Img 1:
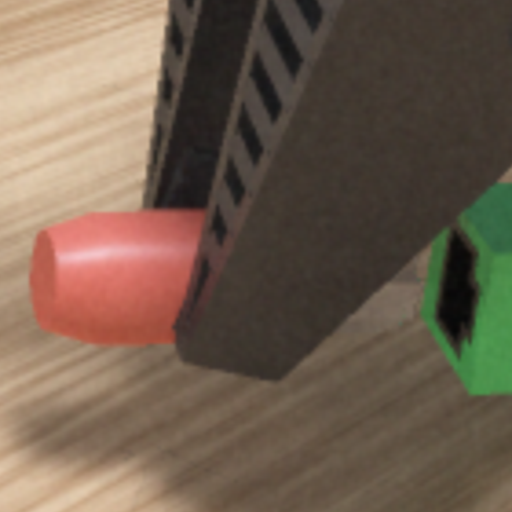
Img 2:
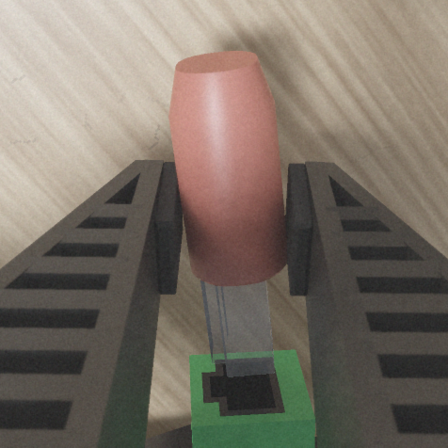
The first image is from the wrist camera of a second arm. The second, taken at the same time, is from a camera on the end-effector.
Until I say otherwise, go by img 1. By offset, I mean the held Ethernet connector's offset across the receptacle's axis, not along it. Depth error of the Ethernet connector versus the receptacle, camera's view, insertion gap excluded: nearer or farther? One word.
nearer
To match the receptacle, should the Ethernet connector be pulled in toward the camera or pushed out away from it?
Pushed out
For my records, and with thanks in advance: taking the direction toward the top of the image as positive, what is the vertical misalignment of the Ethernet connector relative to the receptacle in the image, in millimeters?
+1.5 mm
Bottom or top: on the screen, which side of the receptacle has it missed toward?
top
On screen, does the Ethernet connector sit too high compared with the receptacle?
Yes
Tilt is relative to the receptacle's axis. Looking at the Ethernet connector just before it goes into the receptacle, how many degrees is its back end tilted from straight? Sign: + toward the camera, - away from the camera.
+6°
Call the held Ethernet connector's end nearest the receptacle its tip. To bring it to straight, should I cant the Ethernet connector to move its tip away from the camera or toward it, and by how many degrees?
Tip toward the camera, 6°
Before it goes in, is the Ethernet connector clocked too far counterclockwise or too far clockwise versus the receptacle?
clockwise
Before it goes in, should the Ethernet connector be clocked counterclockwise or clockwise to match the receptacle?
counterclockwise
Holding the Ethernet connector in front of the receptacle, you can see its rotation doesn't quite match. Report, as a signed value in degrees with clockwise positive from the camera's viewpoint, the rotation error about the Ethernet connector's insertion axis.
+5 degrees
